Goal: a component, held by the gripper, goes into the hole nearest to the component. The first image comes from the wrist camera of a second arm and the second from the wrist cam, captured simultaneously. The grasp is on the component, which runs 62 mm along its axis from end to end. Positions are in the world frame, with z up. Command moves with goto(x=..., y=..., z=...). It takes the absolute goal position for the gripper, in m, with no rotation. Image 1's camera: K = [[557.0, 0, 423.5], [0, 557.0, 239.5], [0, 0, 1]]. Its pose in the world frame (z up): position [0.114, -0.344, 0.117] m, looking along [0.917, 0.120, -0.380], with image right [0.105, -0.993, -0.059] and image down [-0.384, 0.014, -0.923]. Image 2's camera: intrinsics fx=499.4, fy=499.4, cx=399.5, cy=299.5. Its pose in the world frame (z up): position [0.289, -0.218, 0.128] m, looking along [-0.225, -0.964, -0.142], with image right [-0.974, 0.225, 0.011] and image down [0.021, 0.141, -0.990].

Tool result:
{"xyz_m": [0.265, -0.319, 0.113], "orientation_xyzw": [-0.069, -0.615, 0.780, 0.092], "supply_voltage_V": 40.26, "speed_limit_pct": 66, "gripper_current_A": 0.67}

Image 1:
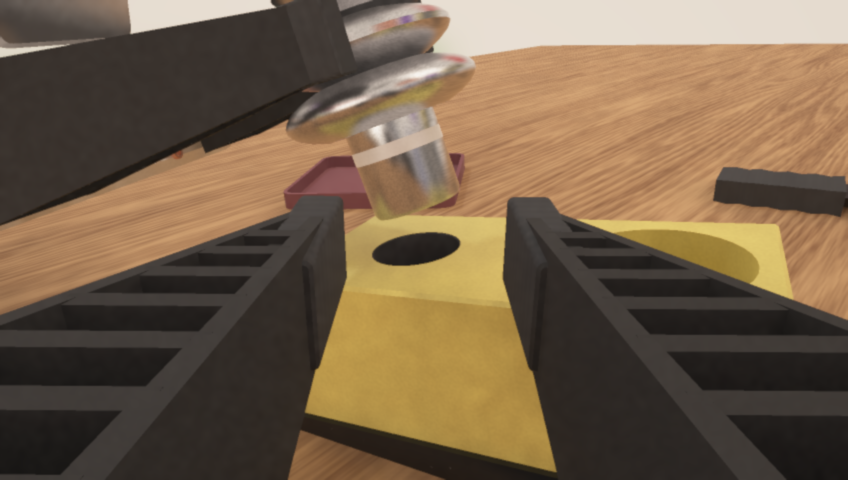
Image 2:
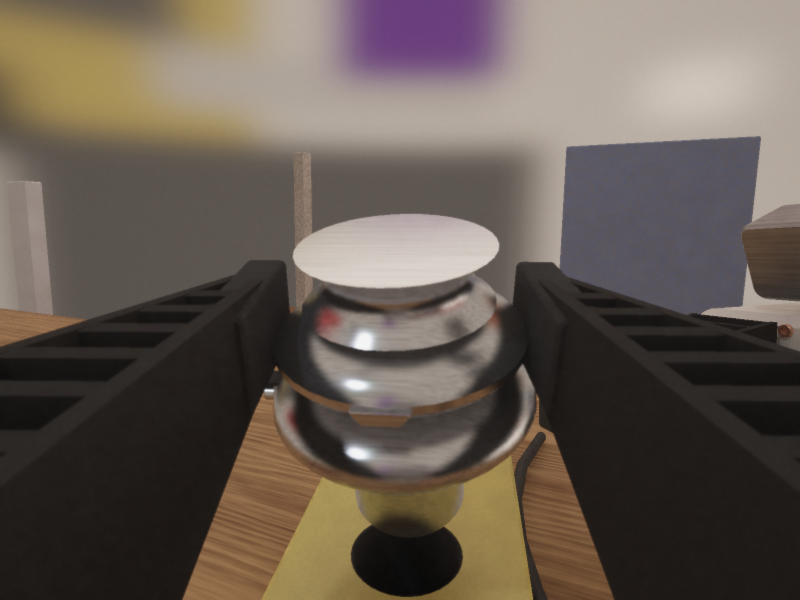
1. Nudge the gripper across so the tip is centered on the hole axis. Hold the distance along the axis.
goto(x=0.266, y=-0.316, z=0.113)
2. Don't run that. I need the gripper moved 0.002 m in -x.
goto(x=0.263, y=-0.319, z=0.113)
